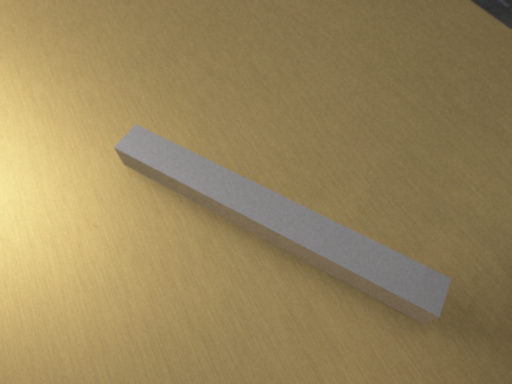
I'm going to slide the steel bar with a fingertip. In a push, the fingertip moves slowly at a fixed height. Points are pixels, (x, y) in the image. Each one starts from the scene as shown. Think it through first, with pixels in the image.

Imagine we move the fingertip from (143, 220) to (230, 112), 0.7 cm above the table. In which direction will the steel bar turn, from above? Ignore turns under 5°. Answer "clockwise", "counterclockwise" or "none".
Center of mass: (264, 213)
Looking along the push, its line passes 5.0 cm left of the center of mass.
Pushing on the left turns it clockwise.
Answer: clockwise

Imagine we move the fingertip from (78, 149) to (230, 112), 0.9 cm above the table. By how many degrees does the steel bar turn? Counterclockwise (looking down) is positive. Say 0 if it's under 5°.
Center of mass: (264, 213)
Looking along the push, its line passes 6.7 cm left of the center of mass.
Pushing on the left turns it clockwise.
Answer: -30

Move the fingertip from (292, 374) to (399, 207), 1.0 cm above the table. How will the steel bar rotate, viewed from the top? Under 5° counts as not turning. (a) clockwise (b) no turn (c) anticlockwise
Center of mass: (264, 213)
Looking along the push, its line passes 5.1 cm right of the center of mass.
Pushing on the right turns it counterclockwise.
Answer: c

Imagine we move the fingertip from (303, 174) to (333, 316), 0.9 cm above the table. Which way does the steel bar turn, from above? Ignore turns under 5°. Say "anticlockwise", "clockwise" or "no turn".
Center of mass: (264, 213)
Looking along the push, its line passes 2.3 cm left of the center of mass.
Pushing on the left turns it clockwise.
Answer: clockwise

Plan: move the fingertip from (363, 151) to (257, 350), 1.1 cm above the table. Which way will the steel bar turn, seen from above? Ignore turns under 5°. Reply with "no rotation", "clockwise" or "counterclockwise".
Center of mass: (264, 213)
Looking along the push, its line passes 2.8 cm left of the center of mass.
Pushing on the left turns it clockwise.
Answer: clockwise

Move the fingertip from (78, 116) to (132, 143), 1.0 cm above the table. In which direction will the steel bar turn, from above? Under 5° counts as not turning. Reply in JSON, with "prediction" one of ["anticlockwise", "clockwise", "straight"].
Center of mass: (264, 213)
The line of the push goes through the center of mass.
That leaves almost no lever to turn it.
Answer: {"prediction": "straight"}

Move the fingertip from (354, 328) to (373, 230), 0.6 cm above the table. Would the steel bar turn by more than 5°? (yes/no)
Center of mass: (264, 213)
Looking along the push, its line passes 5.2 cm right of the center of mass.
Pushing on the right turns it counterclockwise.
Answer: yes

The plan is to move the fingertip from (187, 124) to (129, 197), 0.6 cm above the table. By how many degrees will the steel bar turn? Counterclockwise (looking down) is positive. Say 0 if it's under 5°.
Center of mass: (264, 213)
Looking along the push, its line passes 6.6 cm right of the center of mass.
Pushing on the right turns it counterclockwise.
Answer: 26
